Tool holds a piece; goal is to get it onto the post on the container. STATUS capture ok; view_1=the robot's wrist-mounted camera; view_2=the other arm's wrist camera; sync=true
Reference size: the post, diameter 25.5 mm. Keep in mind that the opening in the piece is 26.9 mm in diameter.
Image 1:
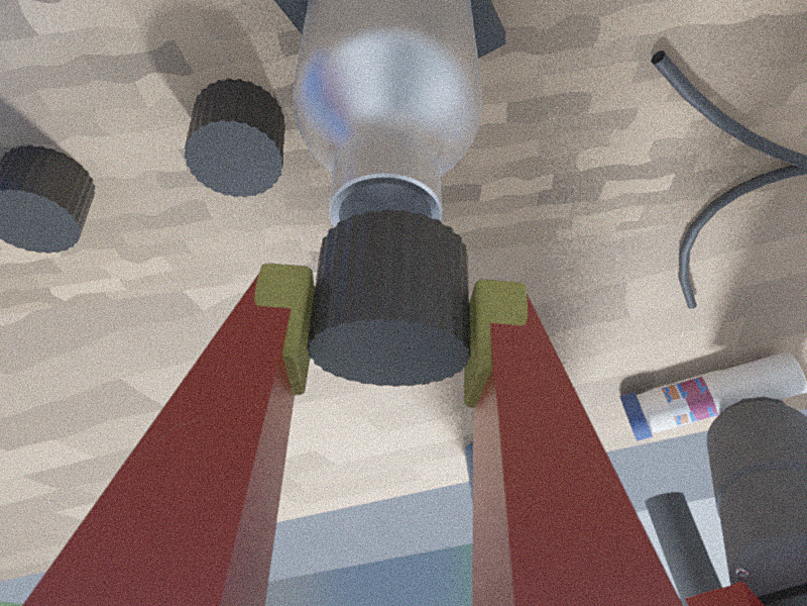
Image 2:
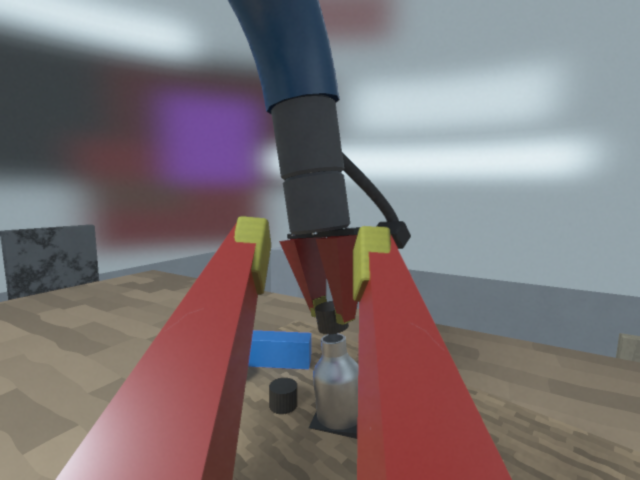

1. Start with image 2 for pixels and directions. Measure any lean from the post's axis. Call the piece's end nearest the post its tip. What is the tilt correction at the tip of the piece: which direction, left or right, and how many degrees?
Left, 4°

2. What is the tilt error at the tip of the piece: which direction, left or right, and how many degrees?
Right, 4°

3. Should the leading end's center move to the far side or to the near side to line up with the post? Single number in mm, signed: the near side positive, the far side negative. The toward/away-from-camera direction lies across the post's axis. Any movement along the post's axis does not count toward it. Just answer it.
-1.3

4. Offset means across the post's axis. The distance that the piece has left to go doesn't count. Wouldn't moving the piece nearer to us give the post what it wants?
No

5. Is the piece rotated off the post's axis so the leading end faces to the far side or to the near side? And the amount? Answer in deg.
Far side, 1°
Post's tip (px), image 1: (385, 217)
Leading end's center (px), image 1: (393, 256)
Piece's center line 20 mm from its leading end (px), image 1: (389, 341)
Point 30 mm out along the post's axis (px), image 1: (382, 333)
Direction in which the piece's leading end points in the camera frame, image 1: [0.03, -0.87, 0.49]
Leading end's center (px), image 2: (333, 327)
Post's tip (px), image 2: (333, 338)
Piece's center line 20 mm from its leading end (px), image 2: (330, 309)
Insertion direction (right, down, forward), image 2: [0.10, 0.99, 0.11]
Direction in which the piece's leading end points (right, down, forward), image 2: [0.17, 0.98, 0.12]
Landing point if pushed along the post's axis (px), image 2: (334, 338)
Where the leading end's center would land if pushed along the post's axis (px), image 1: (394, 216)
